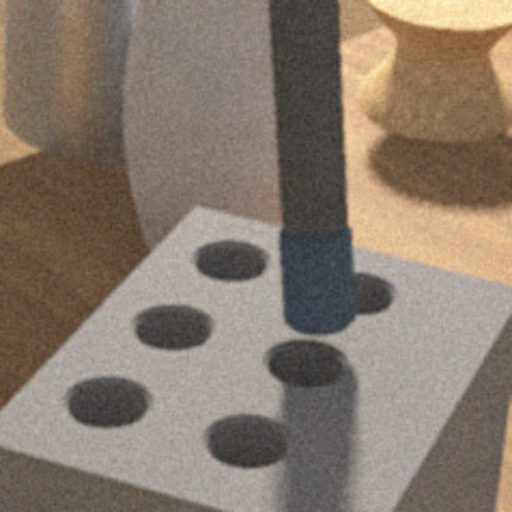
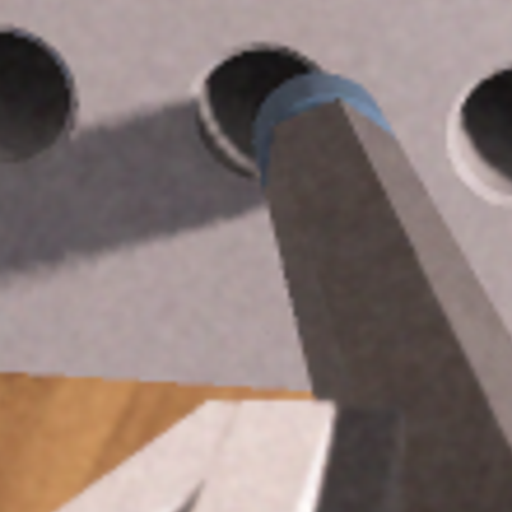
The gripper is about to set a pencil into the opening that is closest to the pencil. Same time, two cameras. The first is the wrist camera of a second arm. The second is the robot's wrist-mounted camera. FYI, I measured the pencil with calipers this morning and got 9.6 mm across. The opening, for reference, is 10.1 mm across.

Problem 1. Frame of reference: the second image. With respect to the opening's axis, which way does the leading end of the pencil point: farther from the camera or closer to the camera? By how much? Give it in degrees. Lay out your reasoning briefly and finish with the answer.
Leading end at (318, 136)
50 mm back along its center line: (372, 272)
If it were straight, that would be at (238, 401)
The difference has a component of 157.2 px closer to the camera
At about 17.07 px/mm, that's 157.2 / 17.07 = 9.2 mm
Its rear end leans asin(9.2 / 50) = 11° that way, so its leading end points farther from the camera
=> 11 degrees farther
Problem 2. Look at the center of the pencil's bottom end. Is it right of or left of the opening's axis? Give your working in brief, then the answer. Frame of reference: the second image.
Leading end at (318, 136), opening at (262, 117)
Gap along the axis ≈ 3.3 mm
Pushed straight in, it lands at (322, 123)
Its miss has a component of 58.8 px right
Scale that way ≈ 13.67 px/mm
Offset = 58.8 / 13.67 = 4.3 mm
=> Right
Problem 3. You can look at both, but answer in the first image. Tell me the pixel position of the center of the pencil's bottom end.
(320, 325)
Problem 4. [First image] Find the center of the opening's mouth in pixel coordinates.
(305, 362)
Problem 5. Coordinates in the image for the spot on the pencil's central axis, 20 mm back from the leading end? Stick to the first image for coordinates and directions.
(312, 177)
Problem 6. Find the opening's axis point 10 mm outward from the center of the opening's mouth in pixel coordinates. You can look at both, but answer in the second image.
(247, 158)
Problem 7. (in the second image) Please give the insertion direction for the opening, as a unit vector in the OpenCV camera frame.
[-0.01, -0.24, 0.97]
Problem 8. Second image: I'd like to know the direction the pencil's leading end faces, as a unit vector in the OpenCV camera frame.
[-0.16, -0.10, 0.98]
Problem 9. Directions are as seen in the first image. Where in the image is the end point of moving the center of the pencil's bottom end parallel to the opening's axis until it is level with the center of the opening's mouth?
(319, 346)
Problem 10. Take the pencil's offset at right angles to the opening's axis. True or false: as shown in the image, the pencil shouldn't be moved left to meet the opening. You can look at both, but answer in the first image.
False
